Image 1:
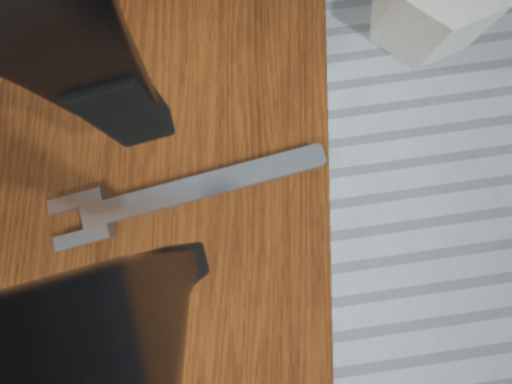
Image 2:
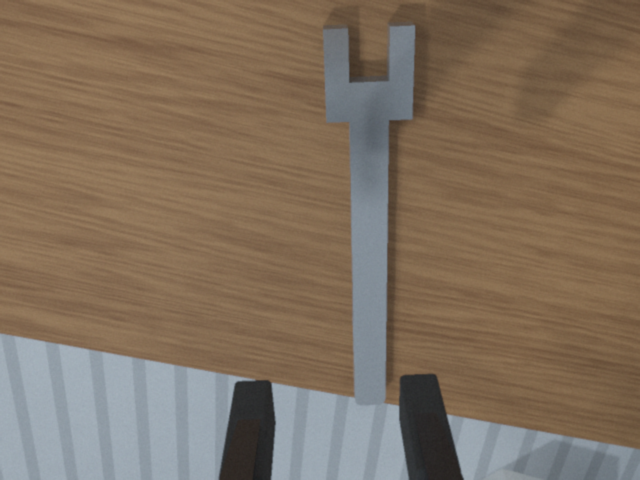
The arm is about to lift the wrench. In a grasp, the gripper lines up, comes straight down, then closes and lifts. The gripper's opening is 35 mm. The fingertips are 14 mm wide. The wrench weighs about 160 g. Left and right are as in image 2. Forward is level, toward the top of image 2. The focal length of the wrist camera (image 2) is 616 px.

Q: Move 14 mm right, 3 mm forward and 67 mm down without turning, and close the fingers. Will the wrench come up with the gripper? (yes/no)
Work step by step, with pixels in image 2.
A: Open fingertips: [322, 269] and [416, 265]
Their height above the table: 18 mm
Way in: clear.
Between the pads: nothing. They close 10 mm short of it.
Answer: no
